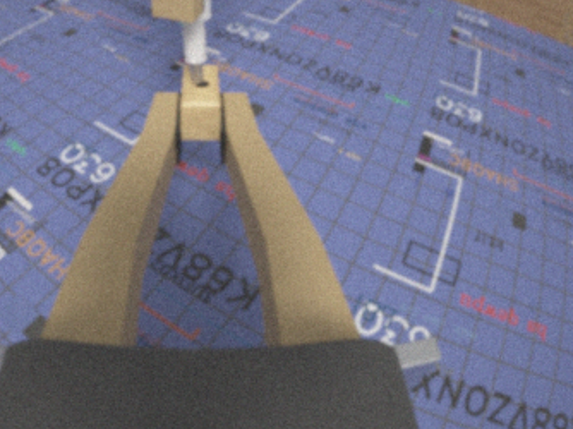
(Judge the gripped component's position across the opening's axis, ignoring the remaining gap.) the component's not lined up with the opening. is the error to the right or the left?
to the left

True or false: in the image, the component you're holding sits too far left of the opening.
True

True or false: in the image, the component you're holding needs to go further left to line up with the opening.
False

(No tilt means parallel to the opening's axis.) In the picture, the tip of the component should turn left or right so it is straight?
left

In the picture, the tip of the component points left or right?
right

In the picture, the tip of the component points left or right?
right
